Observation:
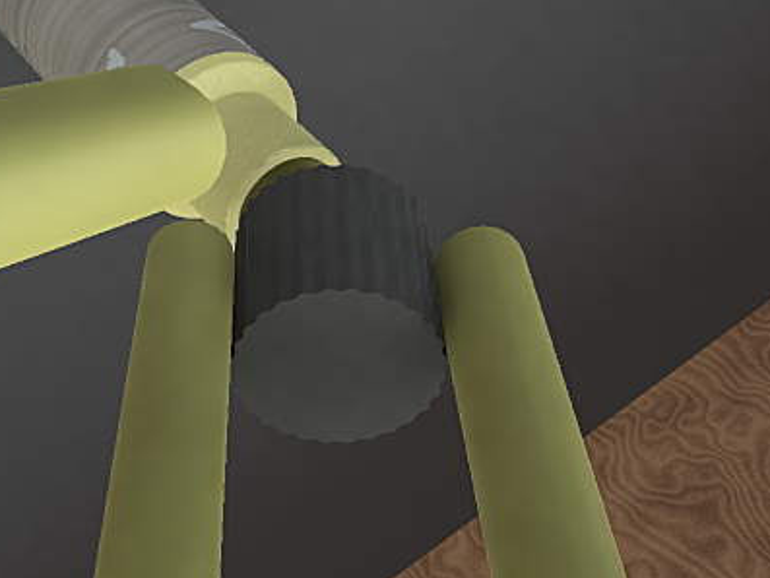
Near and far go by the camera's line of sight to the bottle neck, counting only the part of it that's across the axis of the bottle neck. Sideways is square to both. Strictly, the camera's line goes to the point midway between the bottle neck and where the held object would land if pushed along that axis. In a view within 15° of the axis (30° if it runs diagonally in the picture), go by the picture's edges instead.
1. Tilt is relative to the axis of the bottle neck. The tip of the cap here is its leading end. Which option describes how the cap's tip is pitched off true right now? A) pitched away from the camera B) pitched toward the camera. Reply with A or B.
A
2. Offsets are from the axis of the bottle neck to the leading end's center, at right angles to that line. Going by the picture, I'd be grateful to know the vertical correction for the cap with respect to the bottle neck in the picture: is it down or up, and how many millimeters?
Down, 1.0 mm
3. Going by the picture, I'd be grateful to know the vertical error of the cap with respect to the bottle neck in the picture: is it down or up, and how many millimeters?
Up, 1.0 mm
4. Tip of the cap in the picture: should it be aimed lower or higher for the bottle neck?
lower
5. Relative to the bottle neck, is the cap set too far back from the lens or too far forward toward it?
Too far forward toward the lens, 8.8 mm.
